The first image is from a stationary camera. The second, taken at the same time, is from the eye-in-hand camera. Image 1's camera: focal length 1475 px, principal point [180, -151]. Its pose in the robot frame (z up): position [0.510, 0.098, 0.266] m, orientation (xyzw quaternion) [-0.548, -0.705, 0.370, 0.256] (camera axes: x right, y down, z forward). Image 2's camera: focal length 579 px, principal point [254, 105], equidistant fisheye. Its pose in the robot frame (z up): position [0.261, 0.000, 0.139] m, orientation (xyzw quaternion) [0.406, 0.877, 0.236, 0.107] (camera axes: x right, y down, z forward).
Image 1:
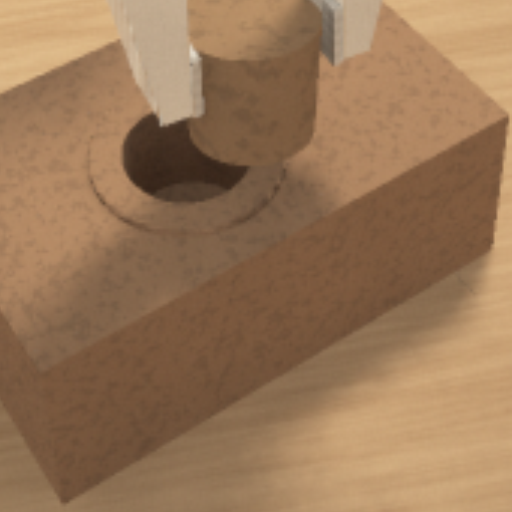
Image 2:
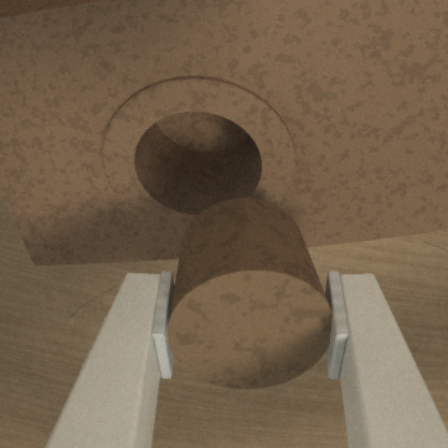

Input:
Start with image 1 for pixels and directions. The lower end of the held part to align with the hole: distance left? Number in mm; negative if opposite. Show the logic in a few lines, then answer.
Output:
Leading end at [251, 125], hole at [186, 151]
Gap along the axis ≈ 13.2 mm
Pushed straight in, it lands at [252, 172]
Its miss has a component of 64.8 px right
Scale that way ≈ 5.09 px/mm
Offset = 64.8 / 5.09 = 12.7 mm
Answer: 12.7
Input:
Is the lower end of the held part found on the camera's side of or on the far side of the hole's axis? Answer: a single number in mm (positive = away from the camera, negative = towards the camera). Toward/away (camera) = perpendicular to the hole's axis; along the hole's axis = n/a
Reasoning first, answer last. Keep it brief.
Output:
Image 1: leading end at [251, 125], hole at [186, 151]
Image 2: leading end at [242, 250], hole at [197, 166]
Let g be the gap along the axis, d the offset away from image 1's camera, and s the offset to the right in image 1
s ≈ 12.7 mm
In image 1 it looks 4.0 mm out along the axis: 0.67 g + 0.74 d - 0.02 s = 4.0
In image 2 it looks 15.2 mm out along the axis: 0.59 g - 0.78 d + 0.21 s = 15.2
Solving: g = 13.1 mm, d = -6.1 mm
Answer: -6.1
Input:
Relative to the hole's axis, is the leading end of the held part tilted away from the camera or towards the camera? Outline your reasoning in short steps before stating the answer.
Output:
Leading end at [251, 125]
20 mm back along its center line: [248, 37]
If it were straight, that would be at [249, 49]
The difference has a component of 13.3 px away from the camera
At about 3.86 px/mm, that's 13.3 / 3.86 = 3.4 mm
Its back end leans asin(3.4 / 20) = 10° that way, so its leading end points towards the camera
Answer: towards
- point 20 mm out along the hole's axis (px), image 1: [182, 79]
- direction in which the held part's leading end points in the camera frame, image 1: [0.05, 0.89, 0.45]
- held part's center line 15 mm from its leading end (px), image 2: [247, 299]
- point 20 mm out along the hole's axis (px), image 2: [189, 233]
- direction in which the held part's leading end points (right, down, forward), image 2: [-0.07, -0.36, 0.93]
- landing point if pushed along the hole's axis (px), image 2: [243, 207]
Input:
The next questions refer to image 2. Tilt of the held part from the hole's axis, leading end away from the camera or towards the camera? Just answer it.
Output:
away
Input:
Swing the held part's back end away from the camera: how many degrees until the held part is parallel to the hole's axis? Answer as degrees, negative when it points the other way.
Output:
9
